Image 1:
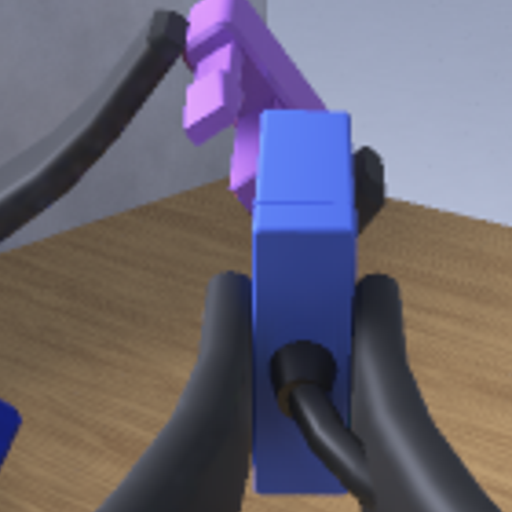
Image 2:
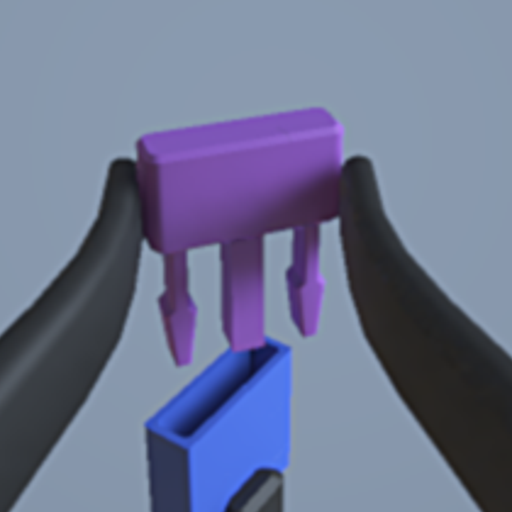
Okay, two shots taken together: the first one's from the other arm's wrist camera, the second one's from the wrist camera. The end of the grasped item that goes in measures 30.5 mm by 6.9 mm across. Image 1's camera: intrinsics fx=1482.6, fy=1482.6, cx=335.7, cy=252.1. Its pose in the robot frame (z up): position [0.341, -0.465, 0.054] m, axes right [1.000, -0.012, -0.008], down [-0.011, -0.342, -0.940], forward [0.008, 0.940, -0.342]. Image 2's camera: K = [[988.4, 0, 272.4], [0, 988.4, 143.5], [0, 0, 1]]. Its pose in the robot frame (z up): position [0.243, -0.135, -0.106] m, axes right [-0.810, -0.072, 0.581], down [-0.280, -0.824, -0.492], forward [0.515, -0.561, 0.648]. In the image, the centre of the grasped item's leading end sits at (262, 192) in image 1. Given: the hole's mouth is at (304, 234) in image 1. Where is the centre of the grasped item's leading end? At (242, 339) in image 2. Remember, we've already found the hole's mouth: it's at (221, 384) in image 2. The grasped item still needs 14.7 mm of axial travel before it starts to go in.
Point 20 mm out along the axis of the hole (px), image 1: (305, 170)
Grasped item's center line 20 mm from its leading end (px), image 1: (266, 135)
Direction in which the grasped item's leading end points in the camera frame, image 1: [0.01, 0.47, -0.88]
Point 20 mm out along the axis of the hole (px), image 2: (220, 302)
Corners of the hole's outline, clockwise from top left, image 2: (154, 423), (251, 335), (282, 349), (187, 440)
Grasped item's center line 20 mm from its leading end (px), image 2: (242, 250)
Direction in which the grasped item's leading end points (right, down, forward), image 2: [-0.01, 0.88, 0.47]
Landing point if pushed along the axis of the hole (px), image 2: (243, 399)
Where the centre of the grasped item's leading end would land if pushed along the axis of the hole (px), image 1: (258, 241)
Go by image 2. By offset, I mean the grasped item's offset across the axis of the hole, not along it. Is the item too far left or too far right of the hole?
right
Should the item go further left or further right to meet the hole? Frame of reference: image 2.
left
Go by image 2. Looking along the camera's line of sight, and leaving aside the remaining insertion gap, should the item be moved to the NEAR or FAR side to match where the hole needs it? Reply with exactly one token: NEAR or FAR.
FAR
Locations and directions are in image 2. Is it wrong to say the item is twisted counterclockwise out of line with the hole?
Yes
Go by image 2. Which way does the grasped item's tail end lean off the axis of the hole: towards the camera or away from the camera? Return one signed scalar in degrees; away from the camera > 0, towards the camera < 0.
0
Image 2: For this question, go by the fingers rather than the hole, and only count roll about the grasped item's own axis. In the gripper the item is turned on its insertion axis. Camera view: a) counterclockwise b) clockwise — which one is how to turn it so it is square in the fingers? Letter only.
b
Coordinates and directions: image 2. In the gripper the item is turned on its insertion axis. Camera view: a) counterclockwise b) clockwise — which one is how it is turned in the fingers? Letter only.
a
